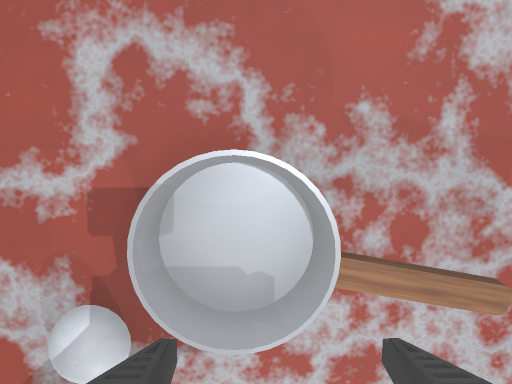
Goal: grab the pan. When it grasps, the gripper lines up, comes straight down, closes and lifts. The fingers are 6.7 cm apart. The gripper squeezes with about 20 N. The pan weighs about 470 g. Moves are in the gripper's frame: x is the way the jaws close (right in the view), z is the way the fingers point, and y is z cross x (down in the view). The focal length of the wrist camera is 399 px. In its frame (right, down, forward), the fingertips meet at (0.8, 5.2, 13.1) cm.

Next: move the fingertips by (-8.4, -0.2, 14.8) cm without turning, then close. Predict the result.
It swings in the fingers, since they grip too far from its center of mass.

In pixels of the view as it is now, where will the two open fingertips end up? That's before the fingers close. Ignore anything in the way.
(94, 227) and (191, 228)
